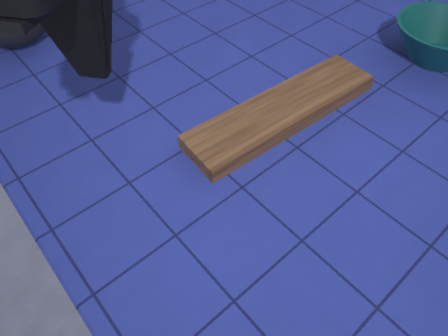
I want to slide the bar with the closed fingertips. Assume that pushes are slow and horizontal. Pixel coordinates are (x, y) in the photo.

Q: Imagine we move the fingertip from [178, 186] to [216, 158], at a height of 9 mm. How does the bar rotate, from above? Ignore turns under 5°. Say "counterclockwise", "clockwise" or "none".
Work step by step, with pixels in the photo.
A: In the photo, it goes mostly right.
The center of mass is at [283, 110].
The push's line passes through the center of mass.
Pushing right, through the center of mass, slides it with almost no turn.
Answer: none
